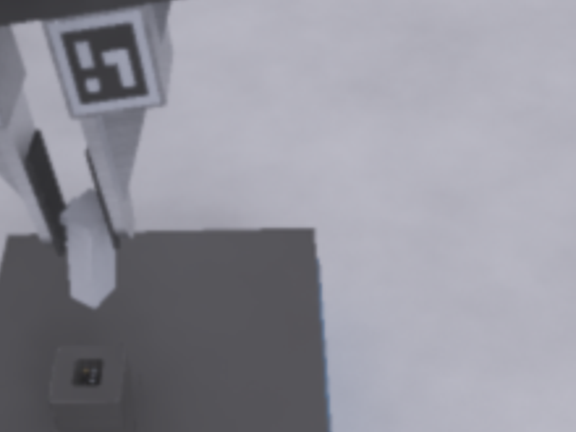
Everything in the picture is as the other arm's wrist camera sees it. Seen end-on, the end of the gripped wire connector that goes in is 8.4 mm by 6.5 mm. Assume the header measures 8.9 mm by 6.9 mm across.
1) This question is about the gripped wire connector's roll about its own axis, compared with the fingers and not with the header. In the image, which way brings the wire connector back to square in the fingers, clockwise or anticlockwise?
anticlockwise
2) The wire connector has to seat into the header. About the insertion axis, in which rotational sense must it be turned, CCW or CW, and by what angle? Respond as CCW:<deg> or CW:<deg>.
CCW:29
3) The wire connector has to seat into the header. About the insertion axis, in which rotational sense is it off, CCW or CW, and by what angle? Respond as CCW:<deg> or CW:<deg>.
CW:29
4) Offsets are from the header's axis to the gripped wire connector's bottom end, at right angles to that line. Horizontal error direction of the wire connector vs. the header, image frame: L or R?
R
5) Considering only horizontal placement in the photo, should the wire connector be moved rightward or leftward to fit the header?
It should be moved leftward.
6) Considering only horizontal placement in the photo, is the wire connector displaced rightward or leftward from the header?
It's displaced rightward.
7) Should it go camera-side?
Yes.
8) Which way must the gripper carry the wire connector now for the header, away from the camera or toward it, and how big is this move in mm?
Toward the camera, 1.7 mm.
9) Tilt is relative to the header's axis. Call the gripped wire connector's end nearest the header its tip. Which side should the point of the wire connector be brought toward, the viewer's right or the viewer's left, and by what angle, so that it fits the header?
The viewer's right, 6°
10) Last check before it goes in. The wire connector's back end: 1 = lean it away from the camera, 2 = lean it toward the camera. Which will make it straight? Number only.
1
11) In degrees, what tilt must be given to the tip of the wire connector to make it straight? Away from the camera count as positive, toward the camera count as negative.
-7°
